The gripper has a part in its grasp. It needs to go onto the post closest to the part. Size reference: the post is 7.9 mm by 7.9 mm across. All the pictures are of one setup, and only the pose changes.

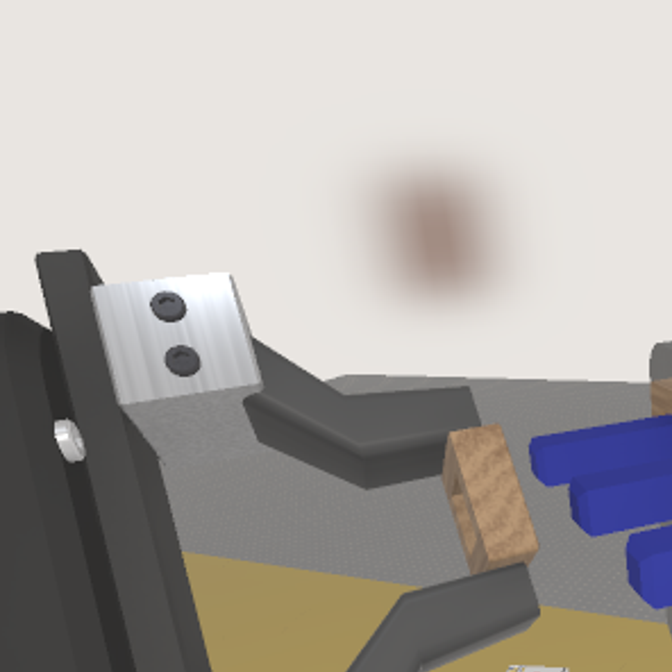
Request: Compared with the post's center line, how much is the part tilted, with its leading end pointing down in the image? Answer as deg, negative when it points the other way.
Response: -2
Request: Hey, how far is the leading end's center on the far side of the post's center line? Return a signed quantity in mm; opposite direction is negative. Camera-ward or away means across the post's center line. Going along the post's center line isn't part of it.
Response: -1.3
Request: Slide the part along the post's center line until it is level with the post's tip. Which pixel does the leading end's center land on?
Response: (573, 493)

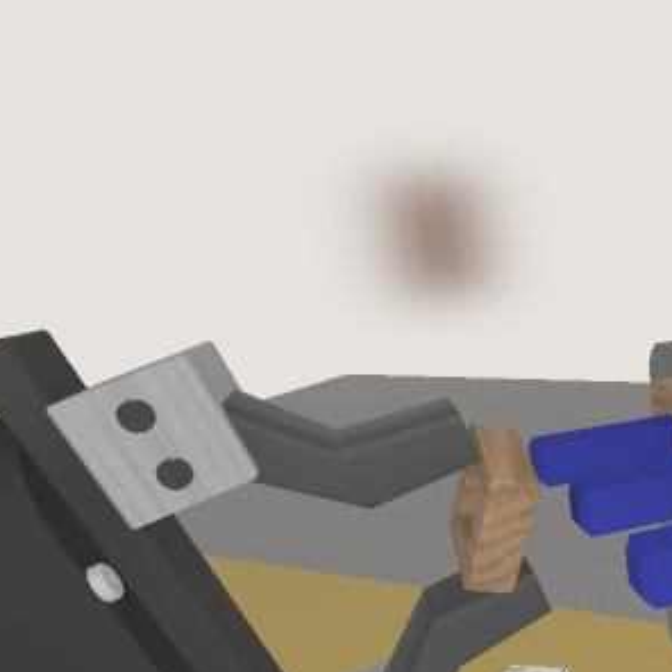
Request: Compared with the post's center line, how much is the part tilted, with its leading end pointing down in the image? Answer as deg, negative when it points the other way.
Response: 17
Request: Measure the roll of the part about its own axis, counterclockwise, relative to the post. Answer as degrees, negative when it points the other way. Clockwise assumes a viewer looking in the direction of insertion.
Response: -12
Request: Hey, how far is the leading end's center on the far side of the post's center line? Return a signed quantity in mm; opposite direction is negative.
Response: 4.5
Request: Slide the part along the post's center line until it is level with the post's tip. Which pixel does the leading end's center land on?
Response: (566, 499)
